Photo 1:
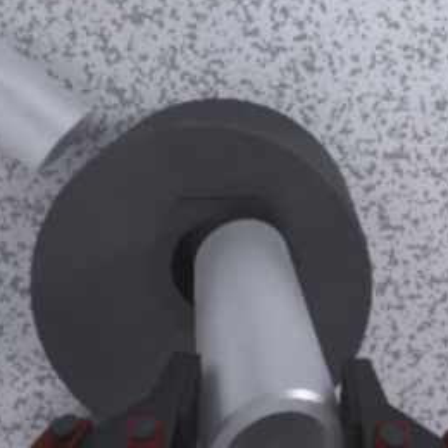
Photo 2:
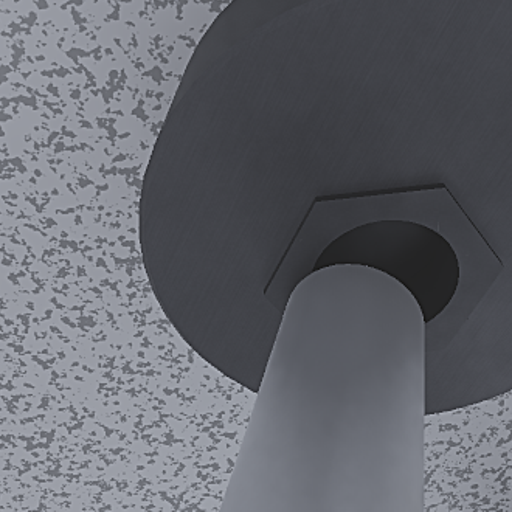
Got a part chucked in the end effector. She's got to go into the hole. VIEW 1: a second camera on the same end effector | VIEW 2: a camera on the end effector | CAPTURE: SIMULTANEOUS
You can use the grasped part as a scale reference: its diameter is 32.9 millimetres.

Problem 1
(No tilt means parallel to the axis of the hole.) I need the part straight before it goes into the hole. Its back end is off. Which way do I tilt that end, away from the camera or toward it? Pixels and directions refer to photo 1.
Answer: Toward the camera.

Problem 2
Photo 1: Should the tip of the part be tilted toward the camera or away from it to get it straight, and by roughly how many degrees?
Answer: Away from the camera, 4°

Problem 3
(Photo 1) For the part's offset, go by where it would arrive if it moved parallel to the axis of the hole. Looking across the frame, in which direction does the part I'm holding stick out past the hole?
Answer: To the right.

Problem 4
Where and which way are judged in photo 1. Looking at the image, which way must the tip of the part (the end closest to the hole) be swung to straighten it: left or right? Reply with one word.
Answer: right

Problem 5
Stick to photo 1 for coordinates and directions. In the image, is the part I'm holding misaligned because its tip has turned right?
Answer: No

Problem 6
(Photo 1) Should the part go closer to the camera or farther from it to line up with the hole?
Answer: Farther
